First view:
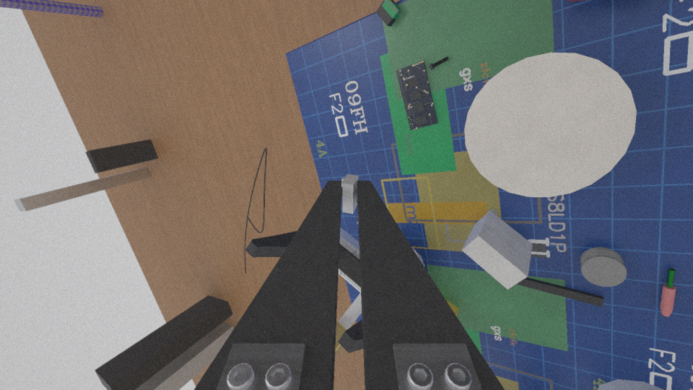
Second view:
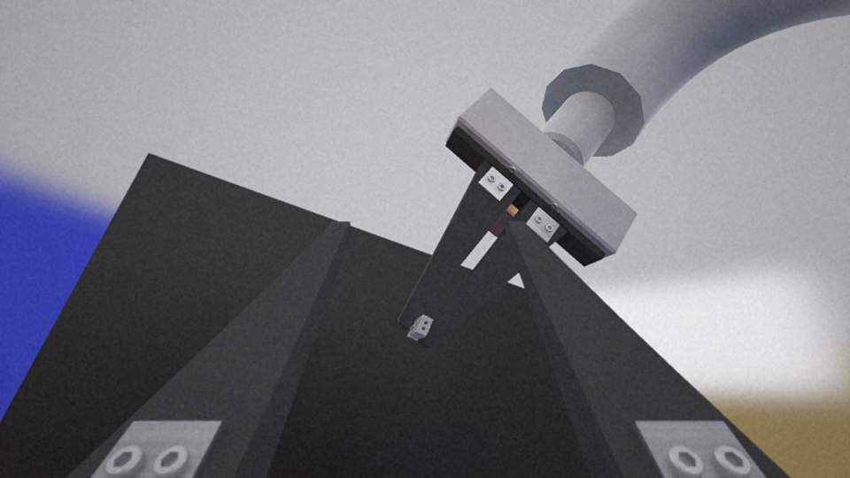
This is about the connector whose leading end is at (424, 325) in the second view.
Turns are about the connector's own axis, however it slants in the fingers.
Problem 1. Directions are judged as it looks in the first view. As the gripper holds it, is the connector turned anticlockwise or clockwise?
Clockwise

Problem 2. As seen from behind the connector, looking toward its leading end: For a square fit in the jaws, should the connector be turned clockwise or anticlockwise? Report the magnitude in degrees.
Anticlockwise, 14.9°

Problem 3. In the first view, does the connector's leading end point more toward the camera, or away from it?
Away
